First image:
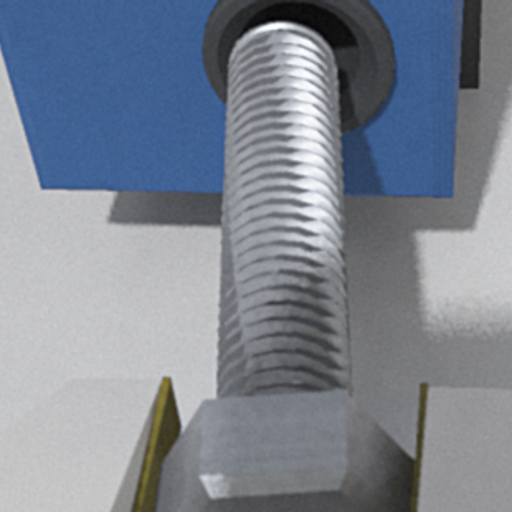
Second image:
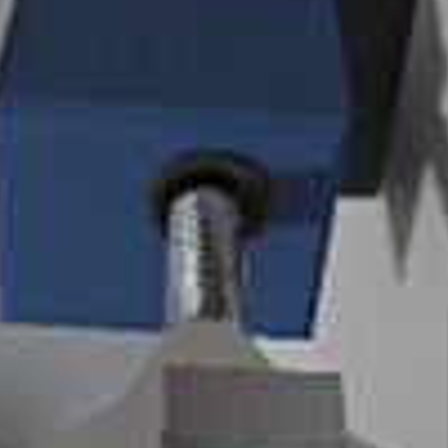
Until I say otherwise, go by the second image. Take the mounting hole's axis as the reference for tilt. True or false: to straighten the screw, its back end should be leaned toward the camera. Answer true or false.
false

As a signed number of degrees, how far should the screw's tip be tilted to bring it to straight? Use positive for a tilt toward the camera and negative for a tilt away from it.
+7°

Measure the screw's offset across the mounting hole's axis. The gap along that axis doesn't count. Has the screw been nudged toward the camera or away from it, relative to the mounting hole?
Away from it
